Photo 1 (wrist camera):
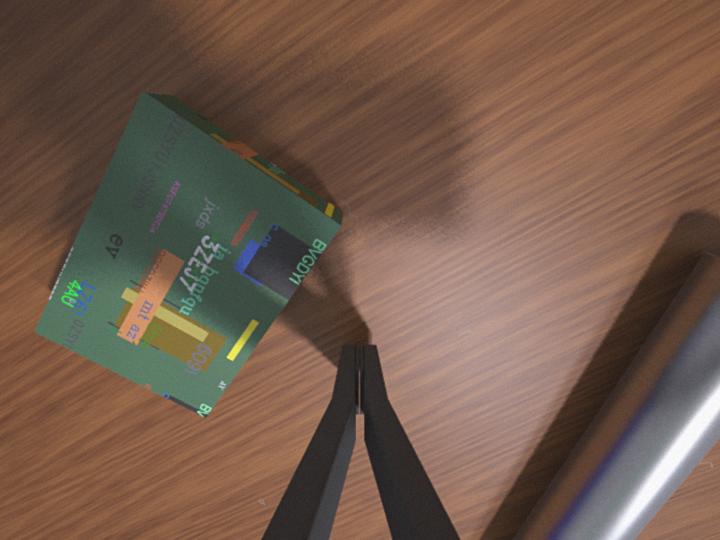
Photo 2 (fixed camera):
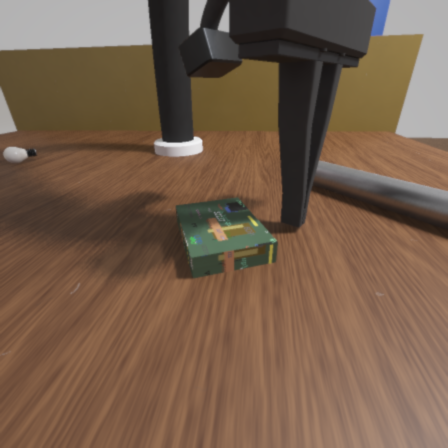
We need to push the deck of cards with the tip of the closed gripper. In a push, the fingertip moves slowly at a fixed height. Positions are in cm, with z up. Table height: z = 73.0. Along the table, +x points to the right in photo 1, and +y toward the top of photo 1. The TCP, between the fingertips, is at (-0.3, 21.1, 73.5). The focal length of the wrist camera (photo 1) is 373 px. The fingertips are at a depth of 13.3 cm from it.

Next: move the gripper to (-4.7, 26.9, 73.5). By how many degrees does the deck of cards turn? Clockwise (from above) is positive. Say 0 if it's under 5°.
-44

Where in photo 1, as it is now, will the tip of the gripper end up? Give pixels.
(214, 203)
